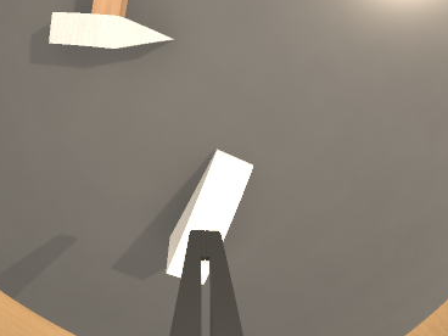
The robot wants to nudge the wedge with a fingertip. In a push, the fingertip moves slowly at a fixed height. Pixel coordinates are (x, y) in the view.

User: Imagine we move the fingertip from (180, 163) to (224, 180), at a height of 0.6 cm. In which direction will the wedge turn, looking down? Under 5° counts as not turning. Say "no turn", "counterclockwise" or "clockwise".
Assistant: clockwise
